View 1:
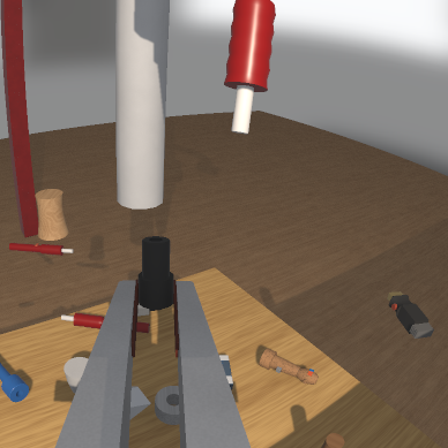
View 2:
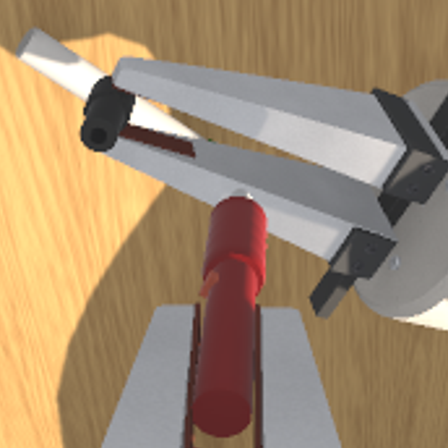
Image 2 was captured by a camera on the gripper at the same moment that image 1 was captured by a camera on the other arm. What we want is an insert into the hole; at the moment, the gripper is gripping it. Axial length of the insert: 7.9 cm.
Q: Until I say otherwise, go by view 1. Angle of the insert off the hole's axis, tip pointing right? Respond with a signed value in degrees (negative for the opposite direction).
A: -7
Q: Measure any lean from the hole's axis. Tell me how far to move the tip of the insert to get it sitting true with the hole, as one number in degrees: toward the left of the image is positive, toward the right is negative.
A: -7°
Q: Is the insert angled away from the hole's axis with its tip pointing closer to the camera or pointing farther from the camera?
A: closer
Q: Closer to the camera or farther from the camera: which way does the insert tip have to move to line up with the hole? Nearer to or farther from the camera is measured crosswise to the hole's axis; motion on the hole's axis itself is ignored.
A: farther
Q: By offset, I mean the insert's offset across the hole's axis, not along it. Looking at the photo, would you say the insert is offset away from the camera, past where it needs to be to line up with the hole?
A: No
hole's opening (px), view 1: (155, 239)
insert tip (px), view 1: (239, 132)
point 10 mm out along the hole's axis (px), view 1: (155, 212)
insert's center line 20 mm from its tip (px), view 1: (248, 61)
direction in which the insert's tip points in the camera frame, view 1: [-0.13, 0.97, 0.22]
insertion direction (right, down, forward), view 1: [-0.01, 0.96, 0.28]
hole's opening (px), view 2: (98, 136)
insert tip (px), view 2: (240, 198)
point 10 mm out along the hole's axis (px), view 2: (91, 154)
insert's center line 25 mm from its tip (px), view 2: (236, 248)
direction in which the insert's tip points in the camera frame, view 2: [0.04, -0.40, 0.92]
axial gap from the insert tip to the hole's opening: 39 mm
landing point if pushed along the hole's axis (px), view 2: (246, 119)
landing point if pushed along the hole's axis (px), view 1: (233, 269)
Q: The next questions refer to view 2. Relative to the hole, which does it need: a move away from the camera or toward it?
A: away
